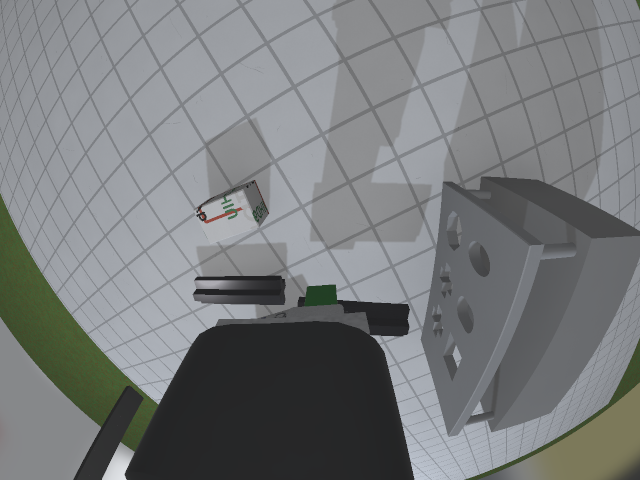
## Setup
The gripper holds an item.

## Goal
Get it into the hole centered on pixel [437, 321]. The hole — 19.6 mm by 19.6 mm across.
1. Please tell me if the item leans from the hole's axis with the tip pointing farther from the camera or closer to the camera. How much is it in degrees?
farther, 2°

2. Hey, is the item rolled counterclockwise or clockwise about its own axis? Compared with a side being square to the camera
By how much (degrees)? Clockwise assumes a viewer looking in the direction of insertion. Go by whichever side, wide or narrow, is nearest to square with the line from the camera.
clockwise, 36°

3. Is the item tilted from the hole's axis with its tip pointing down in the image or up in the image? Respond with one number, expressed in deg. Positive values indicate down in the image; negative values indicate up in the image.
6

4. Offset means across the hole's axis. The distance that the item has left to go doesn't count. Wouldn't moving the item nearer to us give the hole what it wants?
No

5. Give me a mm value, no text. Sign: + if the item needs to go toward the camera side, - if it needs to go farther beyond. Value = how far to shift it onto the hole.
-10.2

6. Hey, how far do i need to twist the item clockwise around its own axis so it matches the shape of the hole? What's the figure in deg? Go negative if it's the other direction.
4

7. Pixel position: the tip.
[405, 320]

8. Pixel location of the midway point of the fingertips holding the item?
[324, 312]

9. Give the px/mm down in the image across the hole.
1.7

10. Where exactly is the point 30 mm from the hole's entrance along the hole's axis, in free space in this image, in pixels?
[388, 325]

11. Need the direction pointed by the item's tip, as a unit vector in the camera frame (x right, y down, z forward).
[0.99, 0.07, -0.07]

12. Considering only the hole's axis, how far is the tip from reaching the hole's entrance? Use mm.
21.9 mm

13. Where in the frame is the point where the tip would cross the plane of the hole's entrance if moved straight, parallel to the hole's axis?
[442, 317]

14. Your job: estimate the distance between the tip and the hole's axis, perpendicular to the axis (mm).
10.4 mm
